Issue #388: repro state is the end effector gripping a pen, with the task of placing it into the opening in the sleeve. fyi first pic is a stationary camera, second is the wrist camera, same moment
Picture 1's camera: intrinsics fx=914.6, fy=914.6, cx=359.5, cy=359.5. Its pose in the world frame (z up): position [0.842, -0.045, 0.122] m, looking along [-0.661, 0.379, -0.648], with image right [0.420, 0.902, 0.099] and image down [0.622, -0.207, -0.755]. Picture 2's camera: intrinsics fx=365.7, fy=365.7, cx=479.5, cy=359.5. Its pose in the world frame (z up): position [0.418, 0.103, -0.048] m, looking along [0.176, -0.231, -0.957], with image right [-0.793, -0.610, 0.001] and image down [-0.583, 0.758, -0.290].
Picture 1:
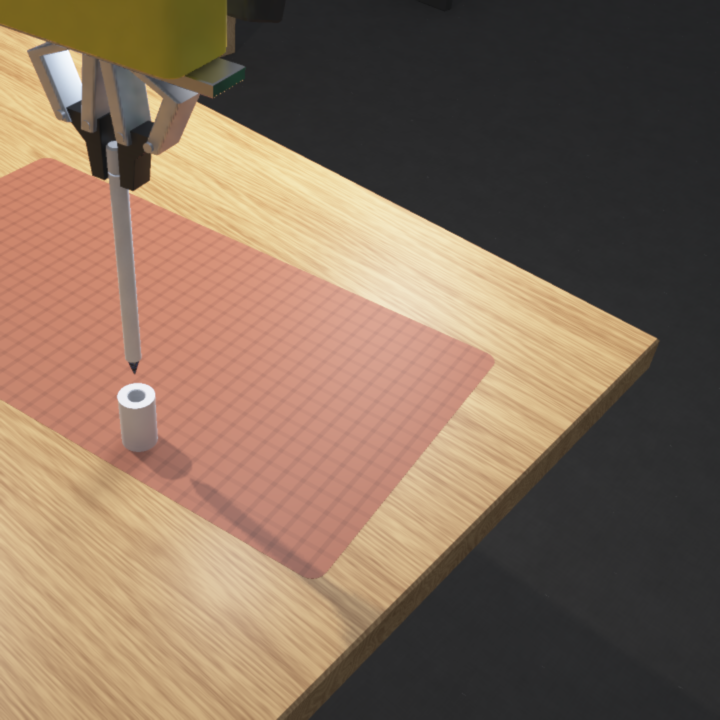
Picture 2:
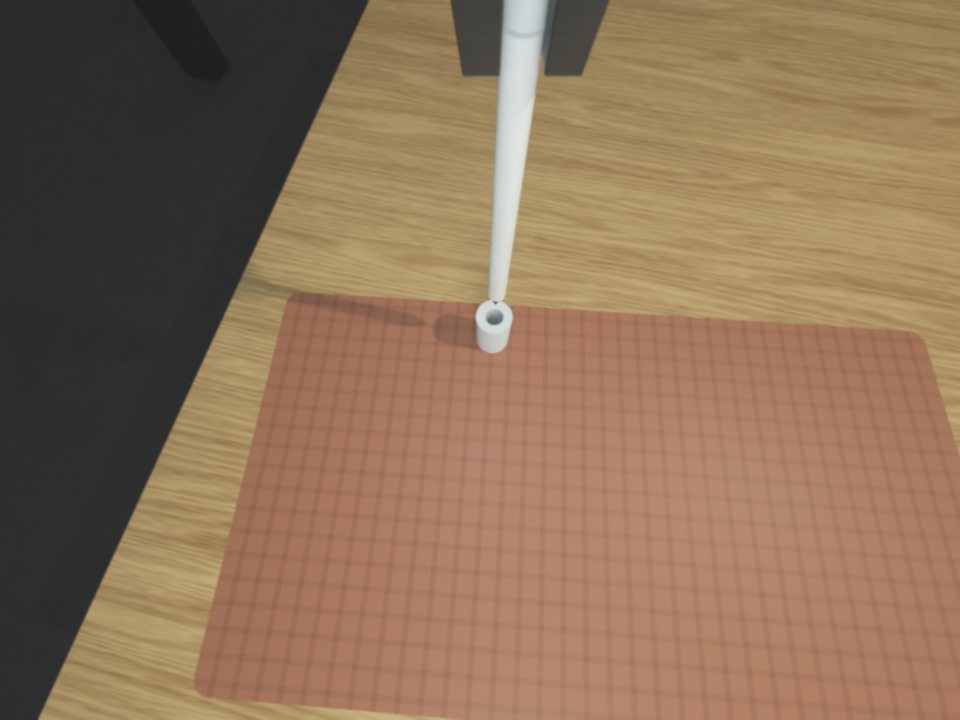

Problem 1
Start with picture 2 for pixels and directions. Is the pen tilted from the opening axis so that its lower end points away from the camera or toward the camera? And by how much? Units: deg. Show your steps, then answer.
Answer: Lower end at [495, 304]
50 mm back along its center line: [500, 248]
If it were straight, that would be at [500, 248]
The difference has a component of 0.0 px away from the camera
At about 2.22 px/mm, that's 0.0 / 2.22 = 0.0 mm
Its upper end leans asin(0.0 / 50) = 0° that way
So: 0 degrees
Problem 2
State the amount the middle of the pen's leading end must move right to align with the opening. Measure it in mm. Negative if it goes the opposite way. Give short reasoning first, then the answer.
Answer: Lower end at [495, 304], opening at [494, 316]
Gap along the axis ≈ 16.1 mm
Pushed straight in, it lands at [494, 316]
Its miss has a component of 0.1 px right
Scale that way ≈ 1.77 px/mm
Offset = 0.1 / 1.77 = 0.1 mm
So: -0.1
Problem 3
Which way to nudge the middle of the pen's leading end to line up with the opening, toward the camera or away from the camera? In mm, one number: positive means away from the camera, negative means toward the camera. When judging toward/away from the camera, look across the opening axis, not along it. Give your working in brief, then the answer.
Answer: Picture 2: lower end at [495, 304], opening at [494, 316]
Picture 1: lower end at [134, 374], opening at [136, 395]
Let g be the gap along the axis, d the offset away from picture 2's camera, and s the offset to the right in picture 2
s ≈ 0.0 mm
In picture 2 it looks 6.4 mm out along the axis: 0.4 g + 0.92 d = 6.4
In picture 1 it looks 11.8 mm out along the axis: 0.73 g - 0.47 d + 0.5 s = 11.8
Solving: g = 16.1 mm, d = -0.1 mm
So: 0.1
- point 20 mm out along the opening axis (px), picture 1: [134, 369]
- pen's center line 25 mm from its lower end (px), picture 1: [131, 339]
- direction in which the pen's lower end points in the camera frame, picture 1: [-0.10, 0.76, 0.65]
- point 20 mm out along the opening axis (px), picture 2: [495, 300]
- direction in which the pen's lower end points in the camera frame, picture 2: [0.00, 0.29, 0.96]
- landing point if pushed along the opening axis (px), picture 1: [136, 395]
